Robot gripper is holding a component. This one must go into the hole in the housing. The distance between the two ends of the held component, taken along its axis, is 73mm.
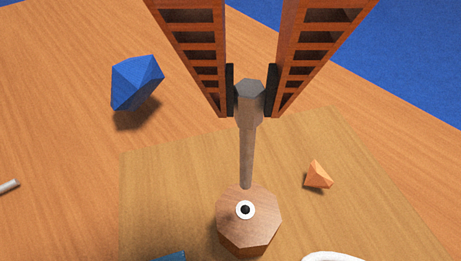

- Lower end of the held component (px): (245, 184)
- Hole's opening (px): (245, 209)
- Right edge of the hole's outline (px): (250, 210)
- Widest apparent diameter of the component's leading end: 12 px
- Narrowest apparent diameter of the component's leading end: 11 px
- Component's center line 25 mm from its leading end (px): (246, 161)
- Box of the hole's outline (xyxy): [240, 204, 250, 214]
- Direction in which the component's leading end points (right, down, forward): [0.03, 0.62, 0.79]
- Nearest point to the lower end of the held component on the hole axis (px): (247, 186)
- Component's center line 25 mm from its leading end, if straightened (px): (247, 161)
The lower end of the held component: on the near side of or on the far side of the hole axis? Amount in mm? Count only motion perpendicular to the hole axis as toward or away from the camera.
1.0 mm to the far side
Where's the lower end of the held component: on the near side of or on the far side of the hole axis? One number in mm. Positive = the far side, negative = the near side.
+1.0
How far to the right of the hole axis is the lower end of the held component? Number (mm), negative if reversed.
-1.4
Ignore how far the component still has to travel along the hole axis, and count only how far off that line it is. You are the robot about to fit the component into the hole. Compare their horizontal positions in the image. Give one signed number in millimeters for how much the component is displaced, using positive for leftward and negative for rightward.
+1.4 mm
